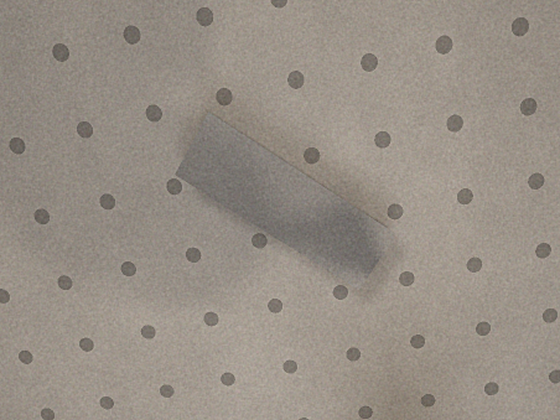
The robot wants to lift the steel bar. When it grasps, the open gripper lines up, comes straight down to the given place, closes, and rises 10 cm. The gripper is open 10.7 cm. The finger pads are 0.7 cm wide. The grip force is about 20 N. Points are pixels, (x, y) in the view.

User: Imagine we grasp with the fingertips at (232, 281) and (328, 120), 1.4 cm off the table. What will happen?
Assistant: It's held firmly, and lifts cleanly.
